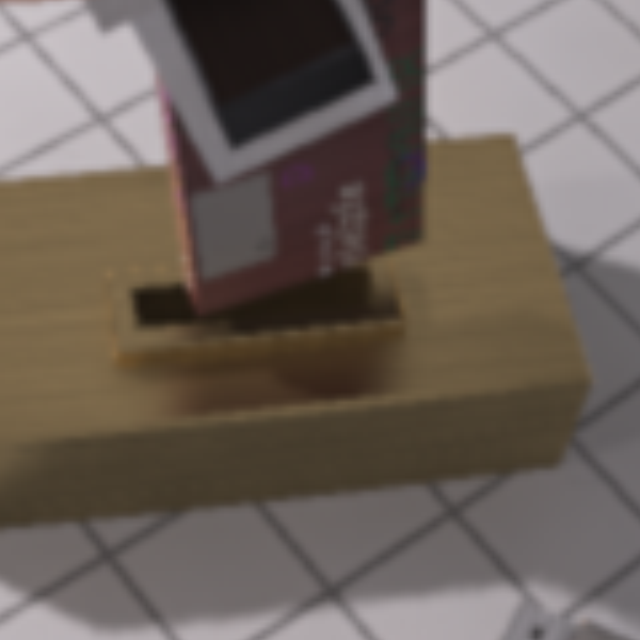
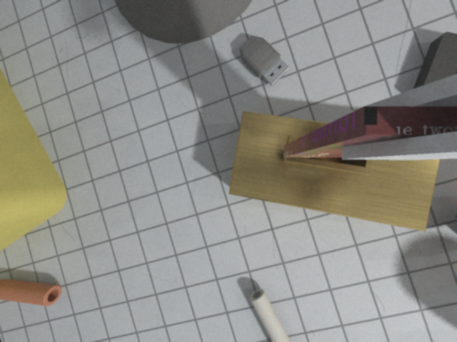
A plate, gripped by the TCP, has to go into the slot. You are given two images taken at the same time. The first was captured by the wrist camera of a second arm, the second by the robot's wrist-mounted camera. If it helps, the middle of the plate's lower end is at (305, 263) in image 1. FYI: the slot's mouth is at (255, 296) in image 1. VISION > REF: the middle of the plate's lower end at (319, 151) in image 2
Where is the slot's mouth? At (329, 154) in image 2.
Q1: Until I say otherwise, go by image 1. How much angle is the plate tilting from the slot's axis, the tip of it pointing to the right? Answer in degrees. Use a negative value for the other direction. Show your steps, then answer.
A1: Tip at (305, 263)
20 mm back along its center line: (300, 176)
If it were straight, that would be at (319, 169)
The difference has a component of 18.3 px to the left
At about 7.87 px/mm, that's 18.3 / 7.87 = 2.3 mm
Its rear end leans asin(2.3 / 20) = 7° that way, so its tip points to the right
Final answer: +7

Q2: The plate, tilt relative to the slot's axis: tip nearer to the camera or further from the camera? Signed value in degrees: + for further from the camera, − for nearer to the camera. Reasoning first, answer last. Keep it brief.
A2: If it were straight, the plate would be seen about 37° from end-on
It's seen about 34° from end-on
Its rear end leans 37 - 34 = 3° nearer to the camera, so its tip points further from the camera
Final answer: +3

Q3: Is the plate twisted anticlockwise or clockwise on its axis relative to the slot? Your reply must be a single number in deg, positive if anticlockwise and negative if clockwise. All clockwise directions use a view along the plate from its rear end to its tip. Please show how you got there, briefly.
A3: Across its tip, its midline runs from (193, 300) to (416, 227)
Matched to the slot, that would run from (188, 284) to (422, 242)
So it's rolled about 10° anticlockwise
Final answer: +10

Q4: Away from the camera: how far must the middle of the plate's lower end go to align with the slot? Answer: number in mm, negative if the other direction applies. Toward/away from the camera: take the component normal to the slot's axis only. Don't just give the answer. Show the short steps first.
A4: Image 1: tip at (305, 263), slot at (255, 296)
Image 2: tip at (319, 151), slot at (329, 154)
Let g be the gap along the axis, d the offset away from image 1's camera, and s the offset to the right in image 1
s ≈ 6.2 mm
In image 1 it looks 5.2 mm out along the axis: 0.59 g + 0.81 d - 0.02 s = 5.2
In image 2 it looks -3.7 mm out along the axis: 0.33 g - 0.59 d - 0.74 s = -3.7
Solving: g = 6.3 mm, d = 2.0 mm
Final answer: -2.0

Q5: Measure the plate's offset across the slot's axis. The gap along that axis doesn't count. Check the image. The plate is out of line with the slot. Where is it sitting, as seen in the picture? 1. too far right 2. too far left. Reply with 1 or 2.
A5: 1

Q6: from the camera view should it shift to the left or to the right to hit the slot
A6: to the left
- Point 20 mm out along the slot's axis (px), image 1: (266, 205)
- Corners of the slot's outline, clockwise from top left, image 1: (130, 288), (369, 264), (380, 304), (136, 329)
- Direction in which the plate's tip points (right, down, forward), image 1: [0.17, 0.60, 0.78]
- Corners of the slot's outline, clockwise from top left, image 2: (294, 141), (368, 152), (365, 167), (292, 155)
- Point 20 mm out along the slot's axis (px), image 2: (348, 150)
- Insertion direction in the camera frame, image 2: [0.14, -0.01, 0.99]
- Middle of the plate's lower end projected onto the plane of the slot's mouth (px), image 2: (315, 152)
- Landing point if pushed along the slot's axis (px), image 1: (301, 290)
